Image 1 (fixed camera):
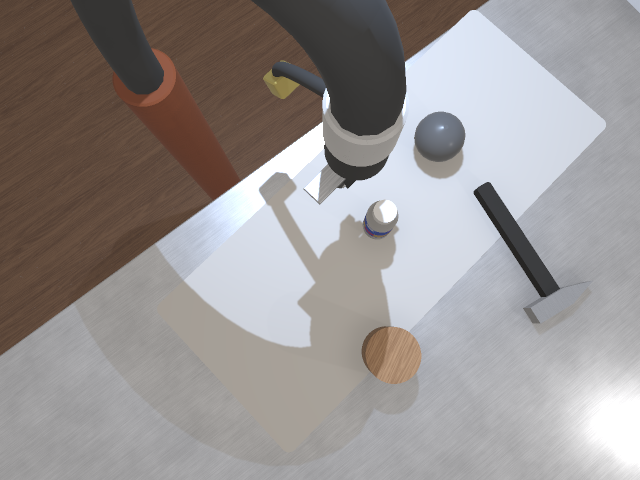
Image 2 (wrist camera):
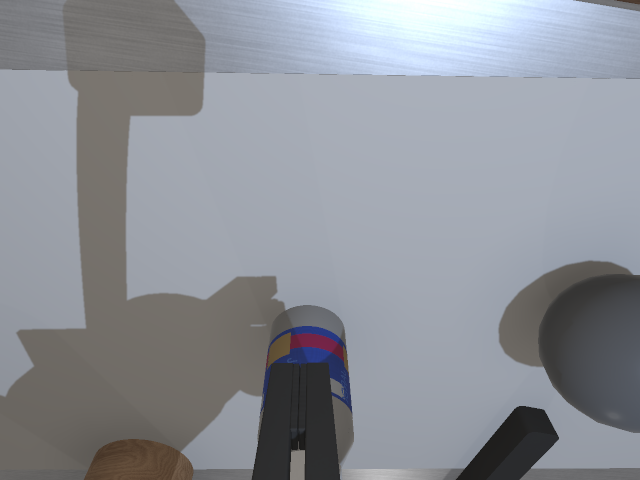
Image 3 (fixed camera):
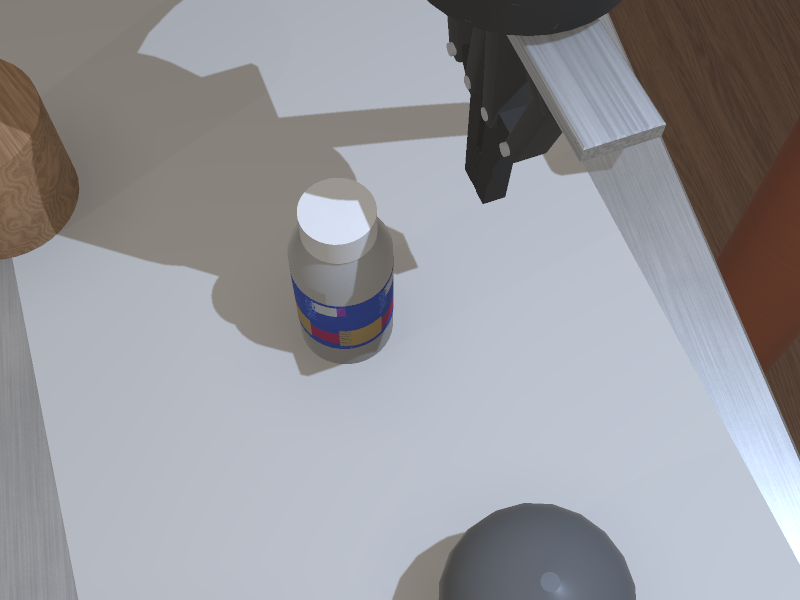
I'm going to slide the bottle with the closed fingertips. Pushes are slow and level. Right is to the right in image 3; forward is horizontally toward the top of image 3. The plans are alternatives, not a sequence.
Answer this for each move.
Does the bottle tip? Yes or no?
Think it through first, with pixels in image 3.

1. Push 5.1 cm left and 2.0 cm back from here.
Center of mass: (342, 277)
Path: (485, 182) to (345, 226)
The push is 7.4 cm up, and the edge of the base is 2.0 cm past the center of mass.
Tipping takes table friction over about 0.3, and most tables have more.
Answer: Yes

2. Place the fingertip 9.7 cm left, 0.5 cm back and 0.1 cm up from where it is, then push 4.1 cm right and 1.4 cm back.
Center of mass: (342, 277)
Path: (220, 191) to (332, 225)
The push is 7.5 cm up, and the edge of the base is 2.0 cm past the center of mass.
Tipping takes table friction over about 0.3, and most tables have more.
Answer: Yes
